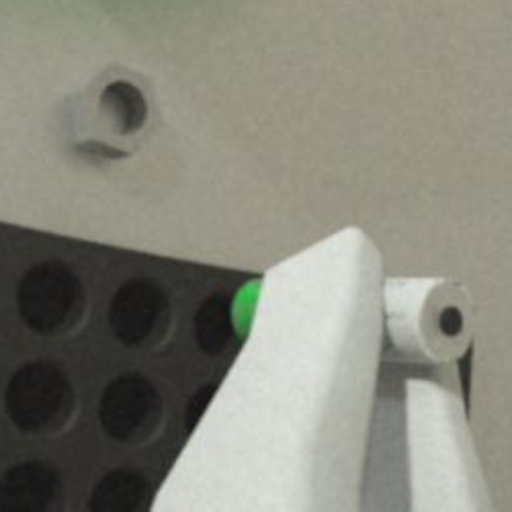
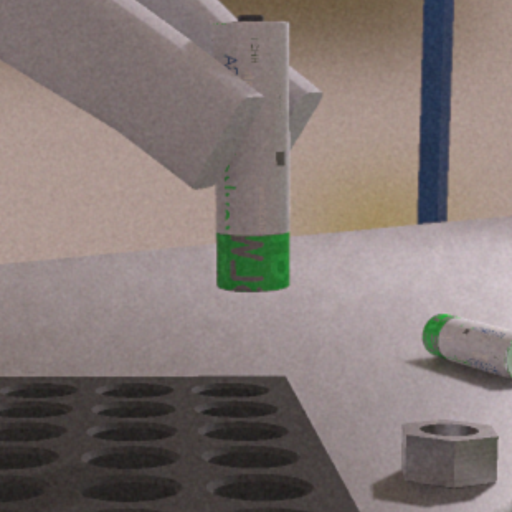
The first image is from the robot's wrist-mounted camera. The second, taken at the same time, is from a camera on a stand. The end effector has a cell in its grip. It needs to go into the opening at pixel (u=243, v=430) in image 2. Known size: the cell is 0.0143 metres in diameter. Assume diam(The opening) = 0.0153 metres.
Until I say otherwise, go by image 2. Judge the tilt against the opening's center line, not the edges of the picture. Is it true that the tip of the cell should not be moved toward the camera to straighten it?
No
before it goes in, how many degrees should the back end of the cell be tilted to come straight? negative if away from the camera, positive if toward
-3°
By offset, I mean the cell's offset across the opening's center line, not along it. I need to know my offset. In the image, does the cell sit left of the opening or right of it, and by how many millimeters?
Right of it, 1.7 mm
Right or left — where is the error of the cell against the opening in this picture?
Right
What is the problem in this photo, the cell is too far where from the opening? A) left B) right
B
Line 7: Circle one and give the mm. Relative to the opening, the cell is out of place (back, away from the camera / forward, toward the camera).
Back, away from the camera, 8.9 mm
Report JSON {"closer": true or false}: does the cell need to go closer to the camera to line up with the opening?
{"closer": true}
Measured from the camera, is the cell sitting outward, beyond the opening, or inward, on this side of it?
Outward
